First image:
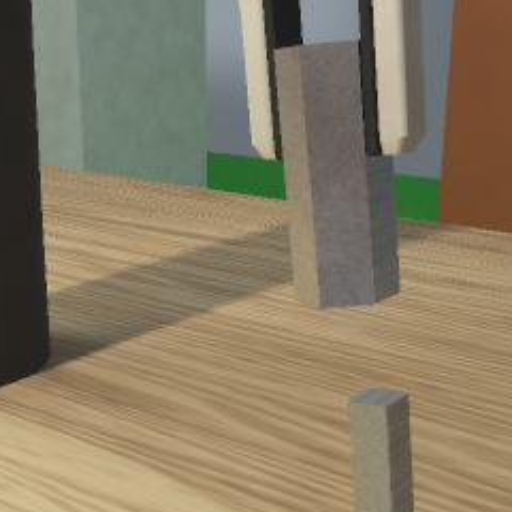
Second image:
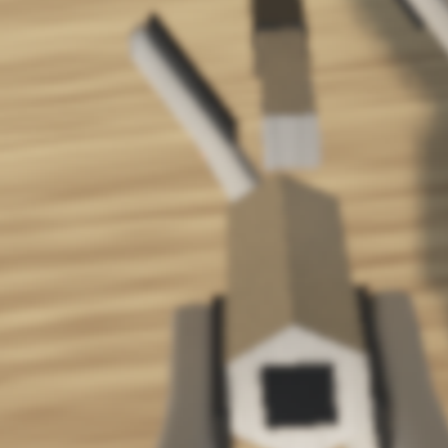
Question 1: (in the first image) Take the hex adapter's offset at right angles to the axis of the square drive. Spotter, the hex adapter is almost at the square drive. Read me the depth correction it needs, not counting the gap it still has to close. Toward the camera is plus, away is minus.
-2 mm

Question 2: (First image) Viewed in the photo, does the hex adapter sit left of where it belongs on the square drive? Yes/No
Yes

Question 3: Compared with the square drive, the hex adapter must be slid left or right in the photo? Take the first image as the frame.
Right
